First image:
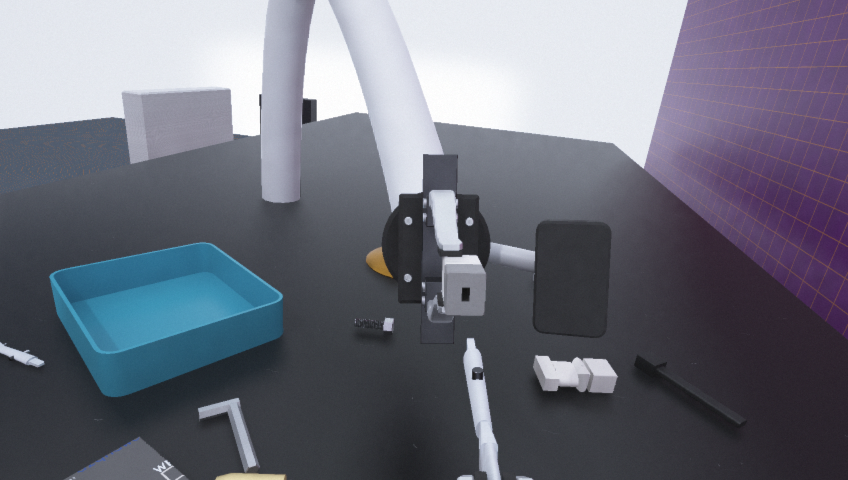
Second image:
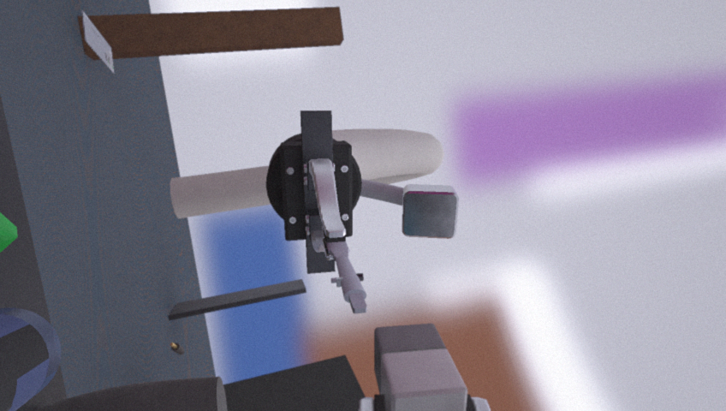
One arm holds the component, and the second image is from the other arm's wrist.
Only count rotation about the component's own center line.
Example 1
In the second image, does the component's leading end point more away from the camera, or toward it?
Toward

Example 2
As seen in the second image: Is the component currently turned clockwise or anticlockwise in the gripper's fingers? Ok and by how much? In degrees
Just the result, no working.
0°

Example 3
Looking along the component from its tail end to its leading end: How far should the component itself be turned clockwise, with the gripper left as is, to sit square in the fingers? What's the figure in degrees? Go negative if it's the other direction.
0

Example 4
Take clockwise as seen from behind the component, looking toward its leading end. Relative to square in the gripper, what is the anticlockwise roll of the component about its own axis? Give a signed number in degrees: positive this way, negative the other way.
0
